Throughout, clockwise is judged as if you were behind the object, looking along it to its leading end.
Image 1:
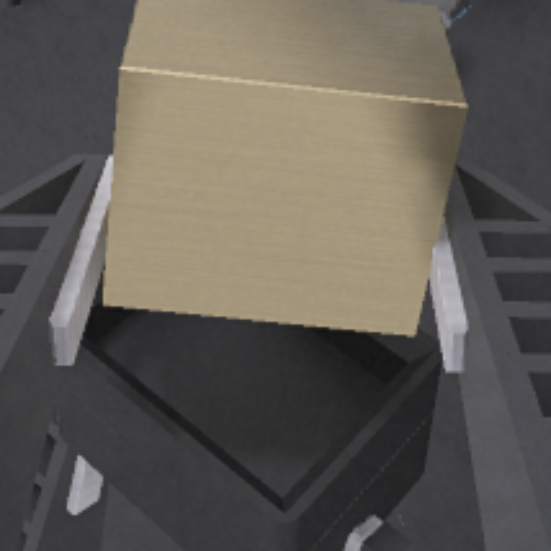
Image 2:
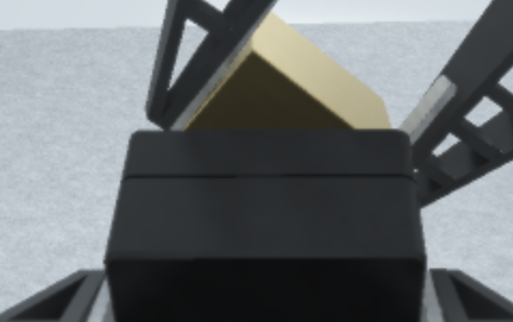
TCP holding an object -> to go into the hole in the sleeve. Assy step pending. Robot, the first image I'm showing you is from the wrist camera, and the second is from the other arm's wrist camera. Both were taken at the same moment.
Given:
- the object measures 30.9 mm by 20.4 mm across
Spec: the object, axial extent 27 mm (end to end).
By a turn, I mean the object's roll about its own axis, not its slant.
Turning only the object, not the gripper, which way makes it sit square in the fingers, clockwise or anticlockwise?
Clockwise
